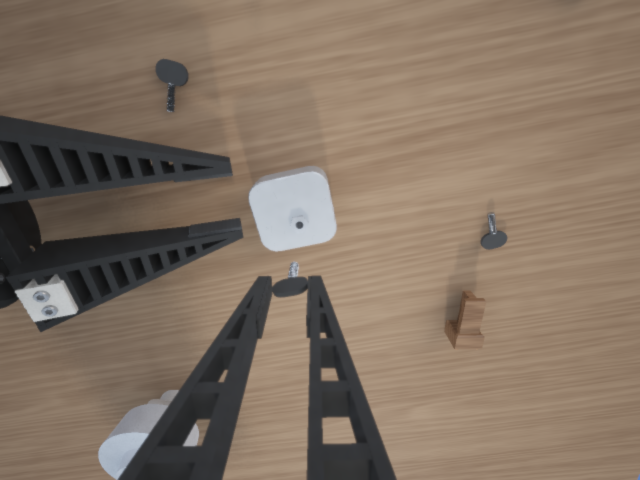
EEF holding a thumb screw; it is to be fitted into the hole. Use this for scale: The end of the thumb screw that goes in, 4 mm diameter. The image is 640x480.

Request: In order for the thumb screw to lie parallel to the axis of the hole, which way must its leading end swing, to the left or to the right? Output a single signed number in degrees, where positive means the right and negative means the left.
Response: -1

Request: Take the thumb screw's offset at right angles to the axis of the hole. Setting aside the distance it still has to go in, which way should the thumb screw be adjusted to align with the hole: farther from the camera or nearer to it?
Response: Nearer

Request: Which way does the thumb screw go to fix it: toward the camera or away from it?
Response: Toward the camera, 10.1 mm.
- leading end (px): (294, 265)
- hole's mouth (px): (299, 225)
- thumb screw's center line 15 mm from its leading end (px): (291, 283)
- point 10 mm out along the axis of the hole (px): (298, 232)
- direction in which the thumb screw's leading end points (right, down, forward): [0.01, -0.42, 0.91]
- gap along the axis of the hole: 25.6 mm
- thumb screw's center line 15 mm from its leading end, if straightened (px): (291, 282)
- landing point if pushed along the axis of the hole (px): (298, 242)
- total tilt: 2°
